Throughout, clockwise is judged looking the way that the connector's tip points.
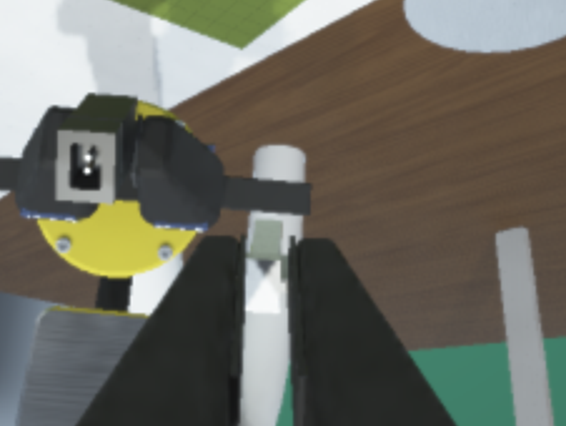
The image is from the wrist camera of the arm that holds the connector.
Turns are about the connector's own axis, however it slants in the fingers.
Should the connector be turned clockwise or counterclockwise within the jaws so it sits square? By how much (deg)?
0 deg
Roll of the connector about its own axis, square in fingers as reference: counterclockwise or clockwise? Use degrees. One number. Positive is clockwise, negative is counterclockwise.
0
